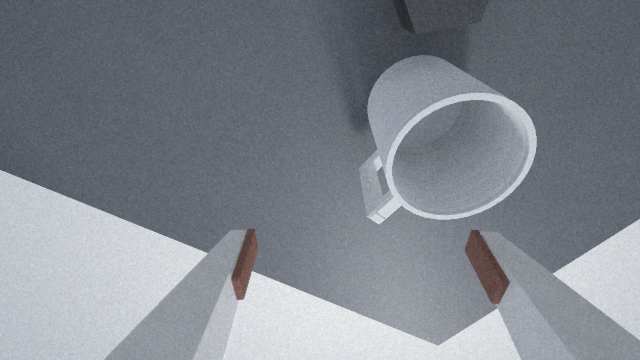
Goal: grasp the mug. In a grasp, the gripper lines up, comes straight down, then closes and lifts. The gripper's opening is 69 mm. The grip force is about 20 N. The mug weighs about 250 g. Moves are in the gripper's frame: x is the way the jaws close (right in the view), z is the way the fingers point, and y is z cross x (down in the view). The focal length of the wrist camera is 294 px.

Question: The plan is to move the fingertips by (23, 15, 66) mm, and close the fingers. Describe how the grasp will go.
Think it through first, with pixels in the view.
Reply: Open fingertips: (327, 173) and (454, 173)
Their height above the table: 109 mm
Way in: clear.
Between the pads: nothing. They close 9 mm short of it.
Answer: The fingers miss it, and close on air.

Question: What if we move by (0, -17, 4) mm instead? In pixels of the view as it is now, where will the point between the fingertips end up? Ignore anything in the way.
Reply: (362, 188)

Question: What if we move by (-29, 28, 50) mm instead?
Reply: (295, 210)
